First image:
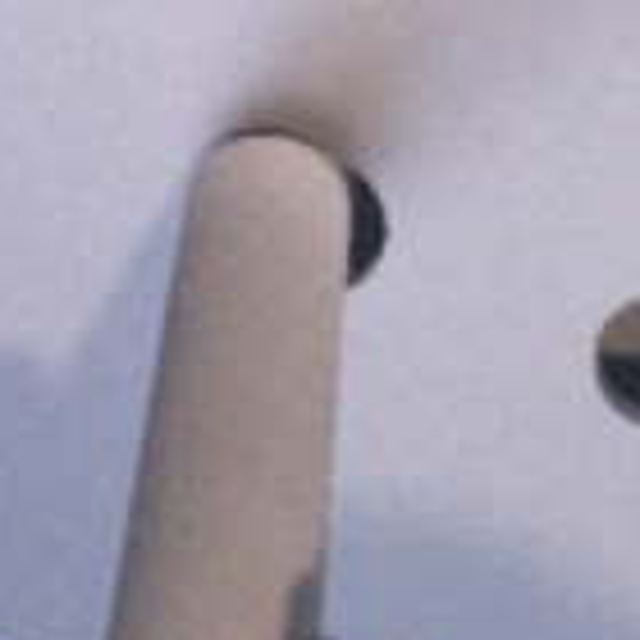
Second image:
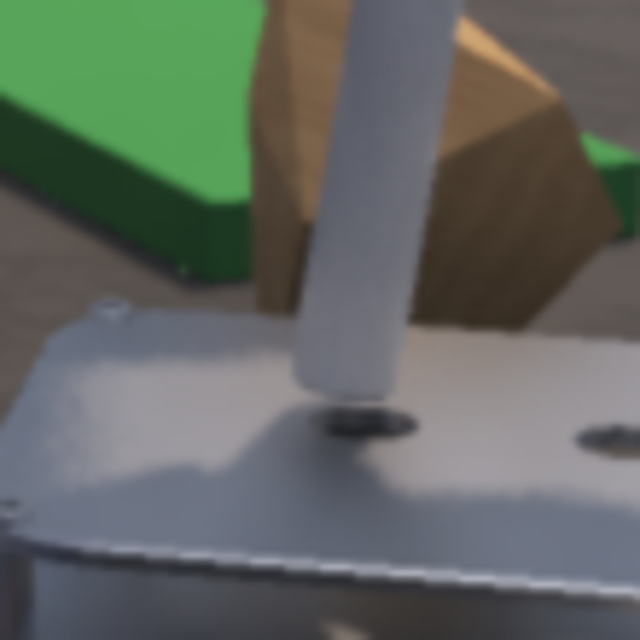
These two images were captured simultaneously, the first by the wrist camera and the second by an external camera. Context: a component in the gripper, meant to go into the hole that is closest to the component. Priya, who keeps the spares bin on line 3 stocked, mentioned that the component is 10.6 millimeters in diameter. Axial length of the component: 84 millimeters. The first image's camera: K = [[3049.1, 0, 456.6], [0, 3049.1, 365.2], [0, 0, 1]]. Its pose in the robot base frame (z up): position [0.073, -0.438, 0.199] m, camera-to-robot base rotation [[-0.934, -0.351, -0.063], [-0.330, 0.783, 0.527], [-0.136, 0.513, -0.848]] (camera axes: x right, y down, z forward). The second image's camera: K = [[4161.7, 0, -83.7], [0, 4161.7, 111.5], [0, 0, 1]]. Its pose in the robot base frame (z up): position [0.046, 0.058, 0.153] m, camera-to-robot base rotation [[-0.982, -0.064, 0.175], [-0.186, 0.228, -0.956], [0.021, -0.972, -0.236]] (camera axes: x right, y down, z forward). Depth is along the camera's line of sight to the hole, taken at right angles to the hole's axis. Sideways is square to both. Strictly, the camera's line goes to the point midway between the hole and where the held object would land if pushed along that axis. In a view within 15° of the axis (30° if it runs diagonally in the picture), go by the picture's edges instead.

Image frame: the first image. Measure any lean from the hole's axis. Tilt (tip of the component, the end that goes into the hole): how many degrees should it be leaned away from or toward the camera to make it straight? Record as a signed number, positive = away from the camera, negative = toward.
-5°

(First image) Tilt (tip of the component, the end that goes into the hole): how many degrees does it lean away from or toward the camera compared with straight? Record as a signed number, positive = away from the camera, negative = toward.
5°

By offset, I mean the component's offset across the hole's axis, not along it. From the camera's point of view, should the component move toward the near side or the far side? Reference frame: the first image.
Toward the far side.

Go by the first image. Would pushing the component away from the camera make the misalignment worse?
No
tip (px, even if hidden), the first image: (268, 205)
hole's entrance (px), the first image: (305, 224)
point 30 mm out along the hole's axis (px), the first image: (211, 474)
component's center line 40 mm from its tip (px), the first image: (228, 531)
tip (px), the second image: (340, 390)
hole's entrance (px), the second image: (364, 422)
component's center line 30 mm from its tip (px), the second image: (391, 96)
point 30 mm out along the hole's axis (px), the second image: (379, 128)
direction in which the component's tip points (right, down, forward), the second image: [-0.15, 0.97, 0.17]
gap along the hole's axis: 2.6 mm
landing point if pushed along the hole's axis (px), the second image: (339, 415)
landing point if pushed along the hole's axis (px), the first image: (275, 187)
